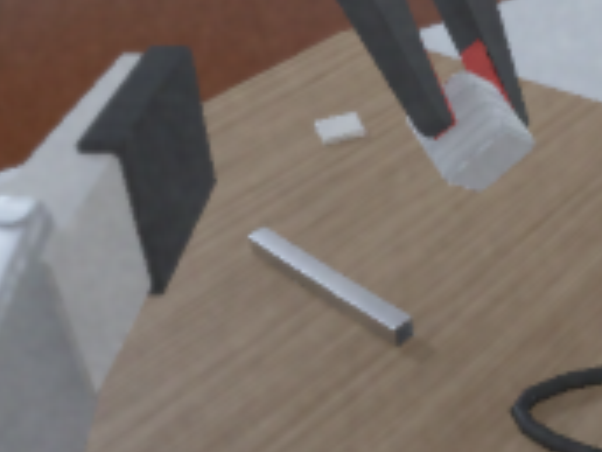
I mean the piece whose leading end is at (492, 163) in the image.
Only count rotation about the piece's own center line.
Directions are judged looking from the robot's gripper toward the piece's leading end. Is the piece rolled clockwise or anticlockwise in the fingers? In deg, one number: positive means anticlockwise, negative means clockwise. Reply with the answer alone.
16
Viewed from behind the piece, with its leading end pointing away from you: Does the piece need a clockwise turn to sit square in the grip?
yes
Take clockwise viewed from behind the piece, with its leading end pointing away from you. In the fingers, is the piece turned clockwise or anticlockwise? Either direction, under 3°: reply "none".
anticlockwise
